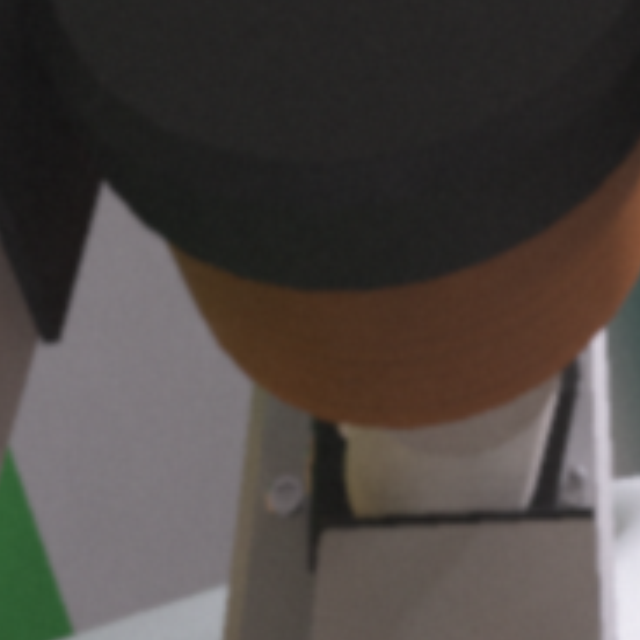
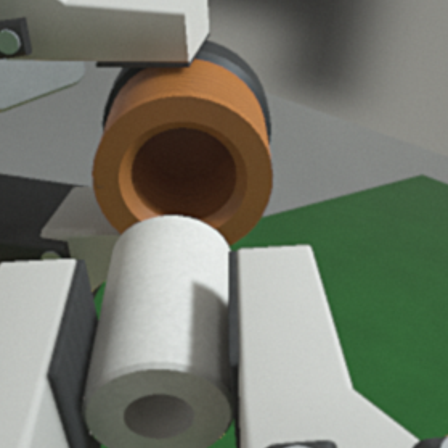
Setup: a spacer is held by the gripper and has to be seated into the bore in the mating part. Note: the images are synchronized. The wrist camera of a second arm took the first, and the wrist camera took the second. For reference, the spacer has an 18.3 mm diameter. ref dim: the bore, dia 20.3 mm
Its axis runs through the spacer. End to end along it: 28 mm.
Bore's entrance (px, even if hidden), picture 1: (425, 174)
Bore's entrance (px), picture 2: (184, 180)
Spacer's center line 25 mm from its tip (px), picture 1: (444, 451)
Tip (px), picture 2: (172, 263)
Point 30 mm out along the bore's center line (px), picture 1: (459, 339)
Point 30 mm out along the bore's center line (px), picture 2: (176, 269)
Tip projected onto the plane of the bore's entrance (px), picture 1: (427, 184)
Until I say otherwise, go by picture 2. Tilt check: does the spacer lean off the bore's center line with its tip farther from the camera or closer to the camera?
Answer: Closer
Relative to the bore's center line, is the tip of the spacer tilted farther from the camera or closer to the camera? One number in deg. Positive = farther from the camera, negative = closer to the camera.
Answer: -8
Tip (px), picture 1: (459, 341)
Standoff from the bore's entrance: 28.5 mm
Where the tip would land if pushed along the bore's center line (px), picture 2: (180, 180)
